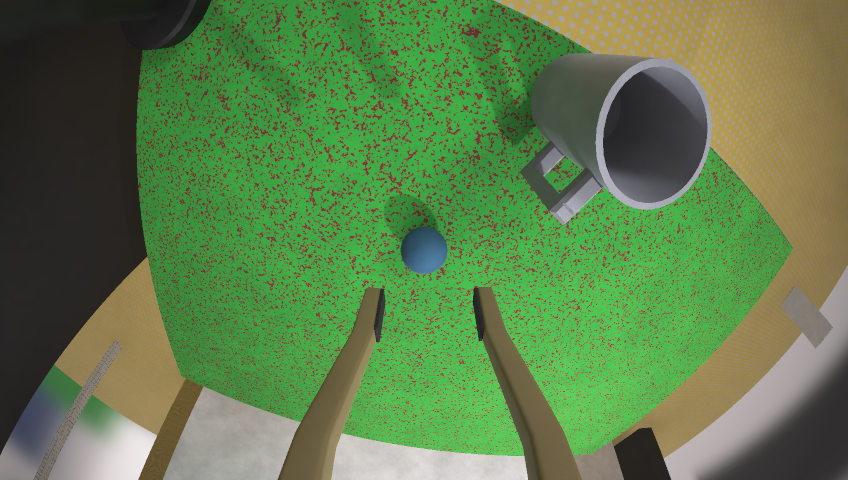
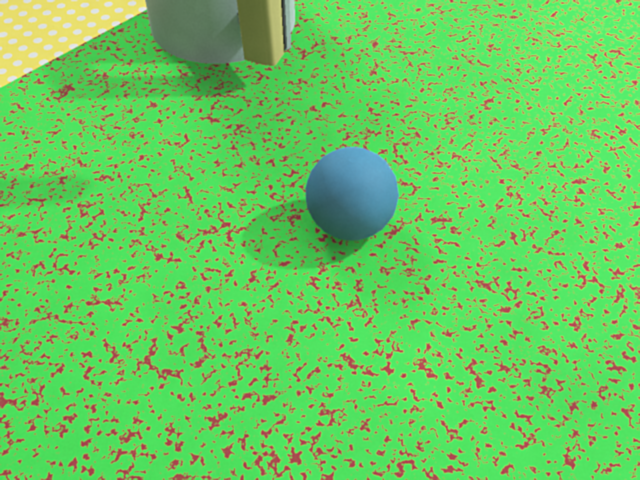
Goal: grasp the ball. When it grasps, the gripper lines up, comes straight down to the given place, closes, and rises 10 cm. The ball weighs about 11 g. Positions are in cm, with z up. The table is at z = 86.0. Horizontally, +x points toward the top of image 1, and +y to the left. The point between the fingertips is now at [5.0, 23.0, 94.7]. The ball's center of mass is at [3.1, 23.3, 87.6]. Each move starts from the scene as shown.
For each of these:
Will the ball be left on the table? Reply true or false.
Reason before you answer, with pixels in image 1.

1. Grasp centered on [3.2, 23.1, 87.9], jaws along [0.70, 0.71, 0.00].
Open fingertips: [404, 231] and [448, 268]
Their height above the table: 1.9 cm
Way in: clear.
The fingers overlap it by 1.4 cm from their tips.
Width at the pads: 3.2 cm
Once gripped, the pads press on it about 10° from head-on.
Weight: about 11 g
Center of mass: [424, 250], 0.3 cm horizontally from the middle of where it's gripped
The pads can hold that.
Answer: false

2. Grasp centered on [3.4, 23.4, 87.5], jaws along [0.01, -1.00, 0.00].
Open fingertips: [391, 245] and [454, 245]
Their height above the table: 1.5 cm
Way in: clear.
The fingers overlap it by 1.8 cm from their tips.
Width at the pads: 3.2 cm
Once gripped, the pads press on it head-on.
Weight: about 11 g
Center of mass: [424, 250], 0.3 cm horizontally from the middle of where it's gripped
The pads can hold that.
Answer: false

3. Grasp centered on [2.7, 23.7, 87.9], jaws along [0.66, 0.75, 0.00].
Open fingertips: [394, 238] and [441, 272]
Their height above the table: 1.9 cm
Way in: clear.
The fingers overlap it by 1.4 cm from their tips.
Width at the pads: 3.2 cm
Once gripped, the pads press on it about 15° from head-on.
Weight: about 11 g
Center of mass: [424, 250], 0.5 cm horizontally from the middle of where it's gripped
The pads can hold that.
Answer: false
